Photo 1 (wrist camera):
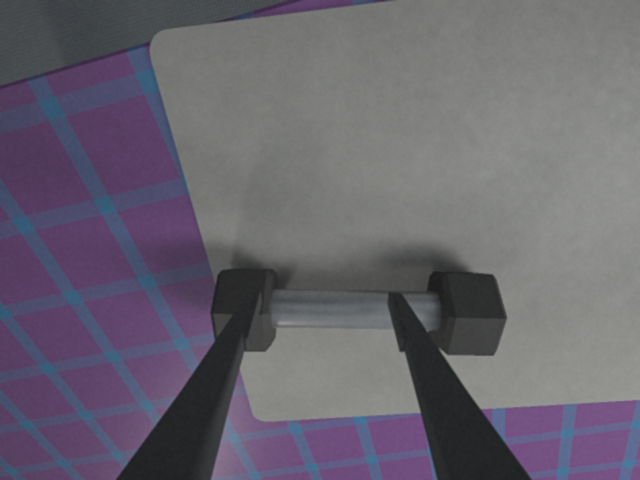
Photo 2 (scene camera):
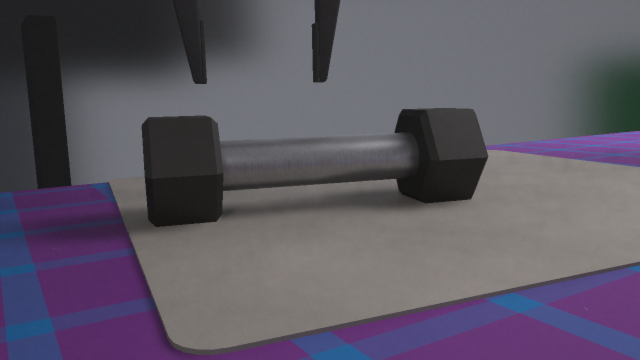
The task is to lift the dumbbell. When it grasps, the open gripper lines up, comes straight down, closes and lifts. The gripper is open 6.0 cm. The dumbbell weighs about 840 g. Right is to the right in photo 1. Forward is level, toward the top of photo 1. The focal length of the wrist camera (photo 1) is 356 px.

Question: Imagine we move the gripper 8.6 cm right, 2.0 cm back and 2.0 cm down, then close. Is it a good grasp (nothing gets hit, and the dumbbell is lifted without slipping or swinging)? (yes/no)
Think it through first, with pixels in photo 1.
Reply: Open fingertips: [426, 306] and [536, 306]
Their height above the table: 4.3 cm
Way in: clear.
The fingers overlap it by 0.2 cm from their tips.
They only catch its edge, so the first finger pushes it aside.
Answer: no
